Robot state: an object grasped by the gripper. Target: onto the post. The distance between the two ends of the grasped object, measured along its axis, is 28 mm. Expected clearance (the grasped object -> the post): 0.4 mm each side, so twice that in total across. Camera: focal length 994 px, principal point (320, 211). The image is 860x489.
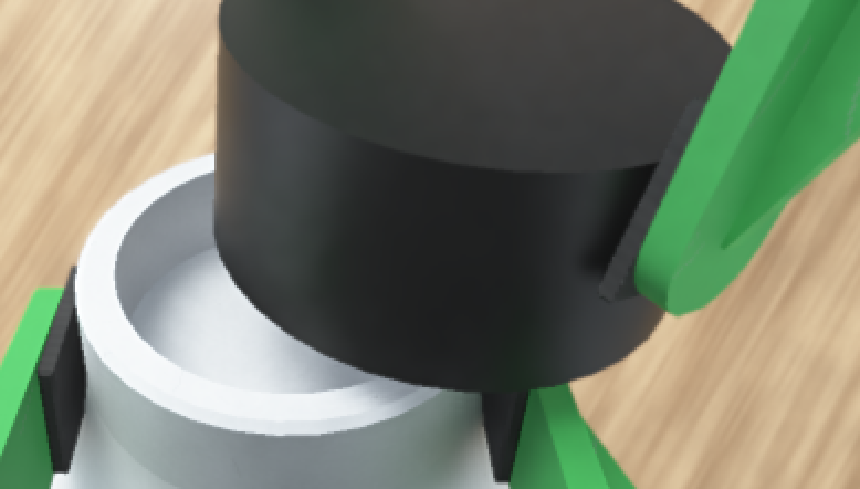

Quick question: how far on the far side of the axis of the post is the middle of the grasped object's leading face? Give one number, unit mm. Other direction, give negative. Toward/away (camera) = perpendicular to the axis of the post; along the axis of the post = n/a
+5.3
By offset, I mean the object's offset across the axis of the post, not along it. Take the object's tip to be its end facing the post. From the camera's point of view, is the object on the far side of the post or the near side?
The far side
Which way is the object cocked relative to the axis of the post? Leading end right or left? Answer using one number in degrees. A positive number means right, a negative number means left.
-2.1
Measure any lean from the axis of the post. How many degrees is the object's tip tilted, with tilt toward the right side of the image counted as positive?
-2.1°
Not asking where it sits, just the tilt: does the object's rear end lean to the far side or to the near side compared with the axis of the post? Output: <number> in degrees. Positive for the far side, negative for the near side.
+3.3
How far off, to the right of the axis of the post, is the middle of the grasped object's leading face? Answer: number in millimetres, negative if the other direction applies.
+18.7
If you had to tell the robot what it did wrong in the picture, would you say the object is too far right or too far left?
I'd say it's too far right.
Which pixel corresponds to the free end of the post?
(288, 261)
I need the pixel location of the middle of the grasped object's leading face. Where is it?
(440, 227)
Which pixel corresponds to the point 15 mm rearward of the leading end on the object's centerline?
(459, 126)
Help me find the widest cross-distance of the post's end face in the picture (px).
407
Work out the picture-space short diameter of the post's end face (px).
273
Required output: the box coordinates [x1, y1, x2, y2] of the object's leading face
[213, 112, 669, 394]
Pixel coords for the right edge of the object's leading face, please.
(666, 255)
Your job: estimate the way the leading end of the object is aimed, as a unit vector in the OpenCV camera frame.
[-0.08, 0.81, 0.58]
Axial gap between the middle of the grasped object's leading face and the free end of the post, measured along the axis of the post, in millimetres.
3.3 mm
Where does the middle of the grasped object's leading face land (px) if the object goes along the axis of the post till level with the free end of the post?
(437, 247)
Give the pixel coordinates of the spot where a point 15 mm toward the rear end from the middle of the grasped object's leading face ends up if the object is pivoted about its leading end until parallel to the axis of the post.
(455, 130)
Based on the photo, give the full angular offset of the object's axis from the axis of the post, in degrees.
3.9
